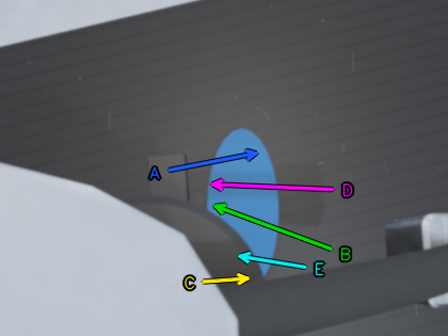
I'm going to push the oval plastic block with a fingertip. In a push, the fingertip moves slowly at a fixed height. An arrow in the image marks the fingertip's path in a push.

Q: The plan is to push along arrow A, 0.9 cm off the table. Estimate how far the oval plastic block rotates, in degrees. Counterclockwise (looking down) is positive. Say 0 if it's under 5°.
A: -29
